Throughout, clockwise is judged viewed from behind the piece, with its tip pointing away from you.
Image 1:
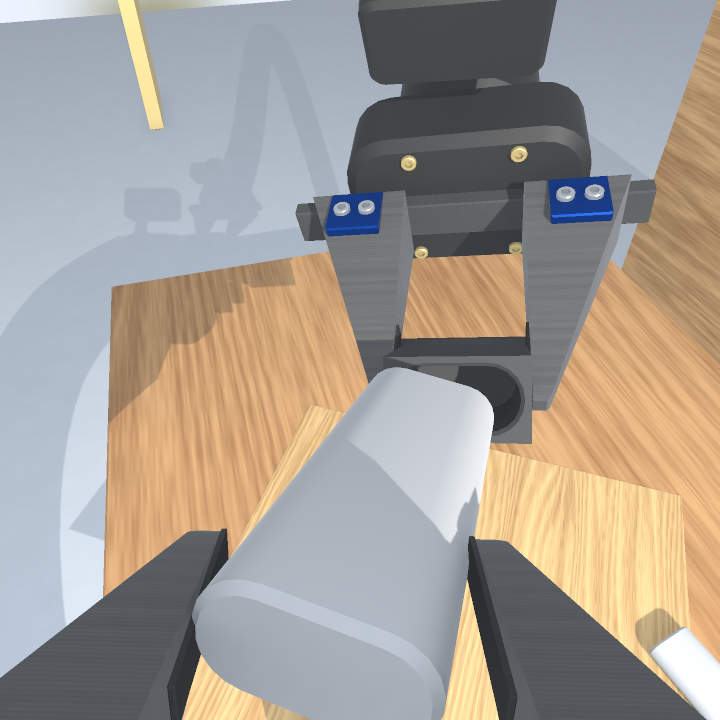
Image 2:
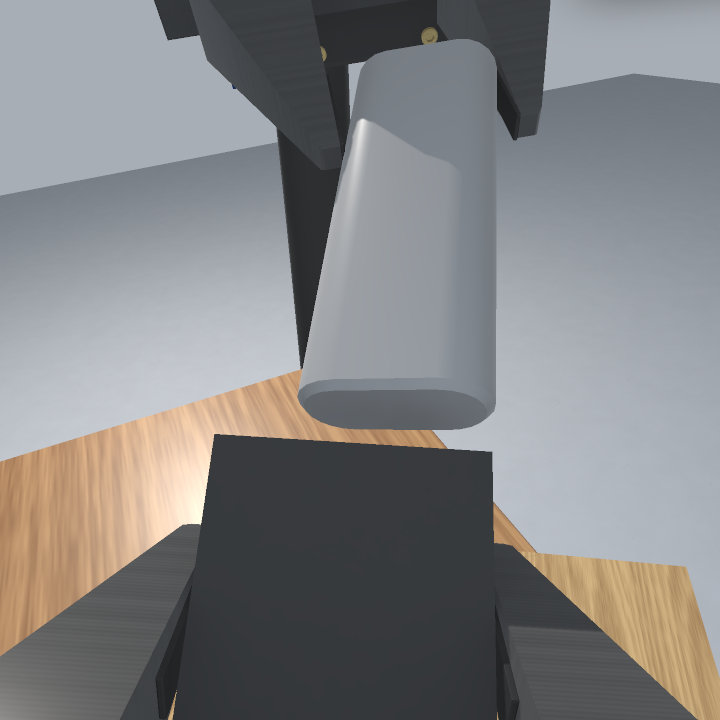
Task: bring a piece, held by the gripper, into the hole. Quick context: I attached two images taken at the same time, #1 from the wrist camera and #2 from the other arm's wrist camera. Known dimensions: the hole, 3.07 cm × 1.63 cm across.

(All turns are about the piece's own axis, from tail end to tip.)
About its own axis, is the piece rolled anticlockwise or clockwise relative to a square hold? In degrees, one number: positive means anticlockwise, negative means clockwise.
-10

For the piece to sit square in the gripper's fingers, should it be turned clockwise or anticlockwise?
Anticlockwise
